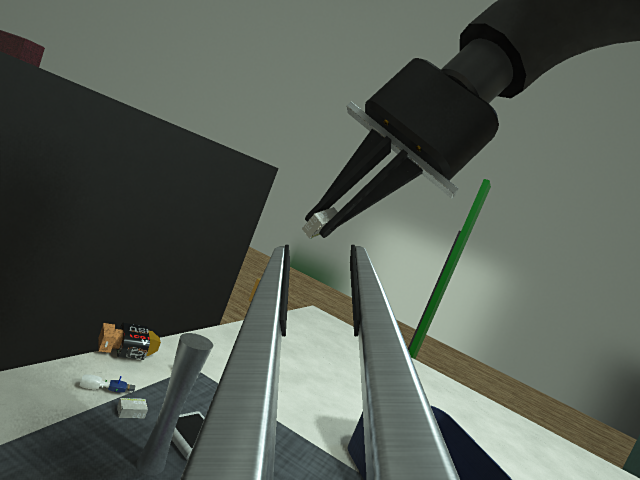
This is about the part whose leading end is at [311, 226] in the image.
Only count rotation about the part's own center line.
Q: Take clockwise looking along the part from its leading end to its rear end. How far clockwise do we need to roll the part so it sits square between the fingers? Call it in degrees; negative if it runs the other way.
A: -9

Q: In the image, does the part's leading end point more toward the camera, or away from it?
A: toward

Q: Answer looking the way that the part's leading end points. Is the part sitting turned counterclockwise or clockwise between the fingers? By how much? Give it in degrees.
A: 9 degrees counterclockwise

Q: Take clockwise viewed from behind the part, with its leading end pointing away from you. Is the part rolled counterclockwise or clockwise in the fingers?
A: counterclockwise

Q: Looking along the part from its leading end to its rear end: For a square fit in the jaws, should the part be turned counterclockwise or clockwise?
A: counterclockwise
